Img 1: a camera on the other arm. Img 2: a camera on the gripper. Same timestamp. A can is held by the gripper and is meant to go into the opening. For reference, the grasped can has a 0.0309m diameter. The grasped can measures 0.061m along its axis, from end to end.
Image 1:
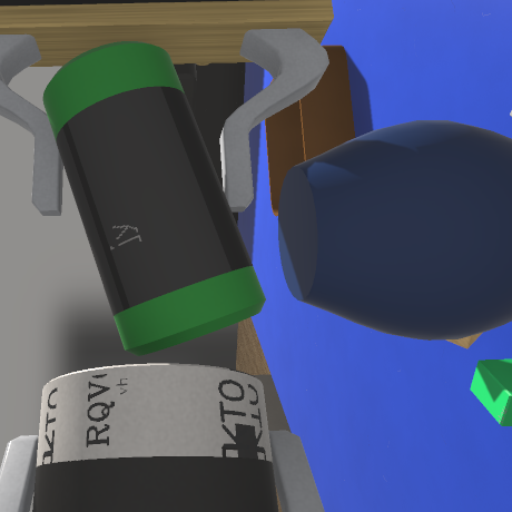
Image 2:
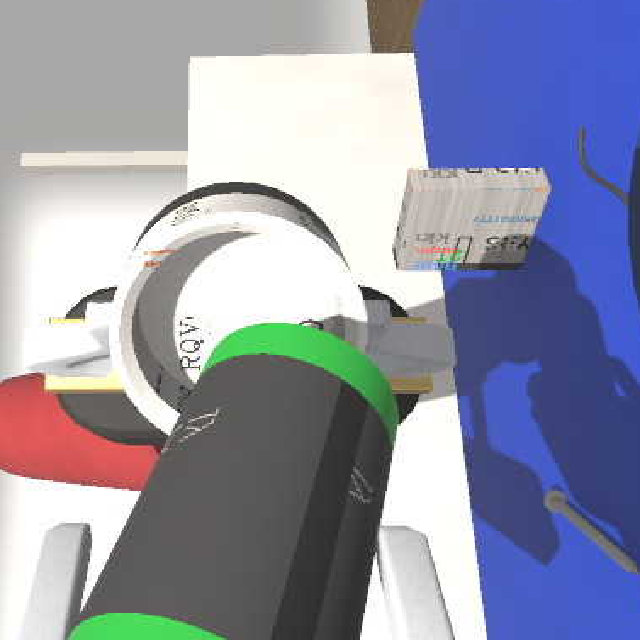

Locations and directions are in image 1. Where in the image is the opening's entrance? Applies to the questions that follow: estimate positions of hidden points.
(152, 389)
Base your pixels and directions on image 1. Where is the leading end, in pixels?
(198, 333)
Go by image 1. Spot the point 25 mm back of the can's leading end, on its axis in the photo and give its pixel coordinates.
(158, 222)
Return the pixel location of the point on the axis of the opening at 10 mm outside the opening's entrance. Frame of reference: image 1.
(151, 341)
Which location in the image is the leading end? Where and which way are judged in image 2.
(300, 392)
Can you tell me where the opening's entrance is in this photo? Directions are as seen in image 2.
(238, 338)
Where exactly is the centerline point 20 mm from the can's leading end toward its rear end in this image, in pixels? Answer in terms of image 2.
(266, 493)
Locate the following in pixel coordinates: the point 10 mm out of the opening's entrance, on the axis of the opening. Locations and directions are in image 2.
(238, 364)
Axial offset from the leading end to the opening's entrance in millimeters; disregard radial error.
10.1 mm
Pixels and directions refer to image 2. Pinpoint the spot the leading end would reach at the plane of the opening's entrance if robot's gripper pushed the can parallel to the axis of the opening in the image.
(295, 364)
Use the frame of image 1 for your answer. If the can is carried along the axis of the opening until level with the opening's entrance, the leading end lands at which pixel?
(202, 383)
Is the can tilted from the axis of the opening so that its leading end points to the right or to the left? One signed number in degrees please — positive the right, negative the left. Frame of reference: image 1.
17
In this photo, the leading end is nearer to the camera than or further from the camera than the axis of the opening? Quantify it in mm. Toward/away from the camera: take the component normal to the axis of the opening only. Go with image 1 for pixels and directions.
4.3 mm nearer
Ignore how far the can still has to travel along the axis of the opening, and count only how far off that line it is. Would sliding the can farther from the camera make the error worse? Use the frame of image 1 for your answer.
No
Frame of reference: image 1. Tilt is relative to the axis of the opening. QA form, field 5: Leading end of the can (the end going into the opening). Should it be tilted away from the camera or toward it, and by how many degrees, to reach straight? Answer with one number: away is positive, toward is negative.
-19°
